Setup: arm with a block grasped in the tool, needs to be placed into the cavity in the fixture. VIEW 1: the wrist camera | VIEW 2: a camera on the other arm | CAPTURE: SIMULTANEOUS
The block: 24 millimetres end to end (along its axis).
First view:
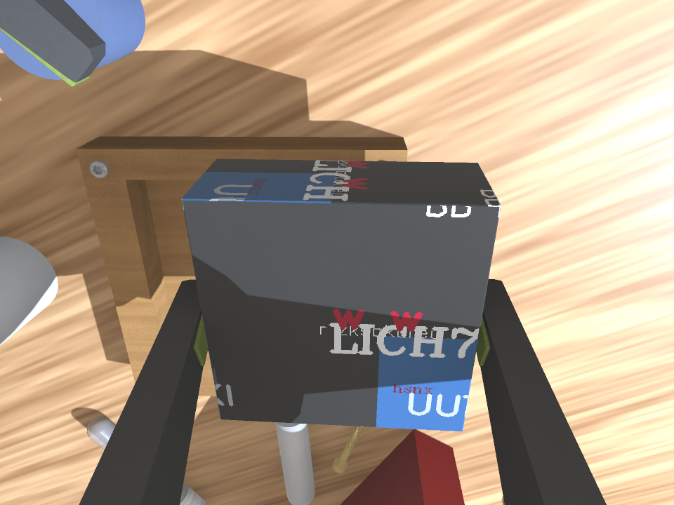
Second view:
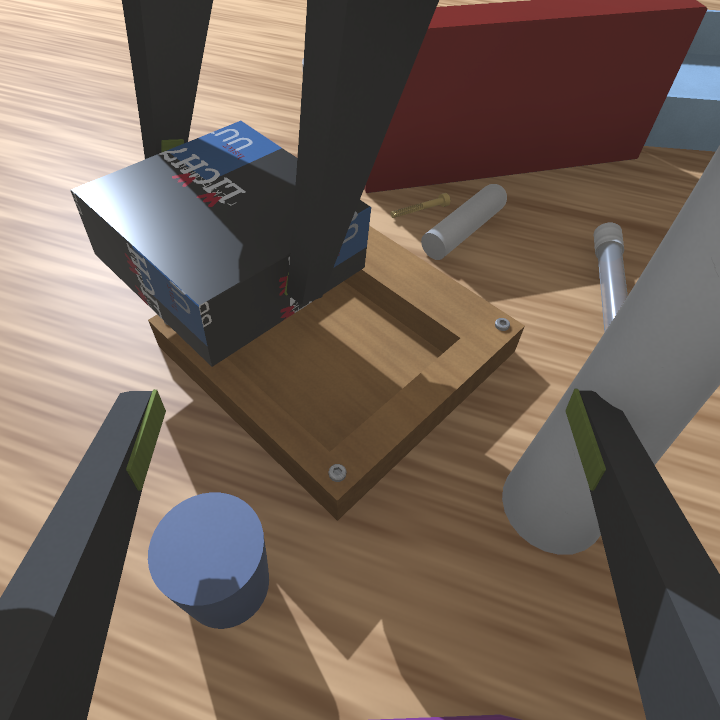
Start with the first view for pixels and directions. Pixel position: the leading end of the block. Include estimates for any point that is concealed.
[345, 271]
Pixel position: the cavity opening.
[241, 273]
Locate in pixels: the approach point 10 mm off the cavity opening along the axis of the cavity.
[234, 291]
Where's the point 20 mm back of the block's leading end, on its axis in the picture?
[339, 319]
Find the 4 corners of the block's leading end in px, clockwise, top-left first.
[216, 158], [477, 162], [449, 364], [243, 355]
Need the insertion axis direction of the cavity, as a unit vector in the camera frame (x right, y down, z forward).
[0.04, -0.46, 0.89]
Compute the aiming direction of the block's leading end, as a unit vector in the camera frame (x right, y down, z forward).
[0.07, -0.49, 0.87]
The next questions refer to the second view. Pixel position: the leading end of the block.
[232, 261]
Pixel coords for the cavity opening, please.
[332, 337]
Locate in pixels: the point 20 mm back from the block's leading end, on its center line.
[224, 208]
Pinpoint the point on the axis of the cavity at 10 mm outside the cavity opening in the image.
[332, 316]
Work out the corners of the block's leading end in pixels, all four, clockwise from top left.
[95, 254], [246, 182], [364, 268], [212, 367]
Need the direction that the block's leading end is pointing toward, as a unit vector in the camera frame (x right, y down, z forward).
[-0.08, 0.61, 0.79]
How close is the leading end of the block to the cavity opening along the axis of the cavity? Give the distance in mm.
20 mm
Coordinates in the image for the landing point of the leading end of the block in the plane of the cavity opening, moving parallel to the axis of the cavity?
[240, 305]
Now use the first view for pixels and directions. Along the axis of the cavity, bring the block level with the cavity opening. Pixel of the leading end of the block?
[346, 238]
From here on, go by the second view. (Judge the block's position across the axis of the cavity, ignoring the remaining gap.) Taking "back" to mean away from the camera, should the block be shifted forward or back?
forward
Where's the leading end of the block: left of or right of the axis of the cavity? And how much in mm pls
Left, 29 mm
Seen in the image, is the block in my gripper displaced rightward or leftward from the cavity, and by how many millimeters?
Leftward, 29 mm
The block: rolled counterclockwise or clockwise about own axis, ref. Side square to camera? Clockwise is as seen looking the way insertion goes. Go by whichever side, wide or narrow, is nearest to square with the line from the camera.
Counterclockwise
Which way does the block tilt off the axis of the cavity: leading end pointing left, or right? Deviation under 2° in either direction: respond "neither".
Left
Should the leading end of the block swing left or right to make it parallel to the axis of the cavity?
Right
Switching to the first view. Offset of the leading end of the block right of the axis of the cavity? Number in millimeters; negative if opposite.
27
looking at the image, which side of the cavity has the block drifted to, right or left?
right
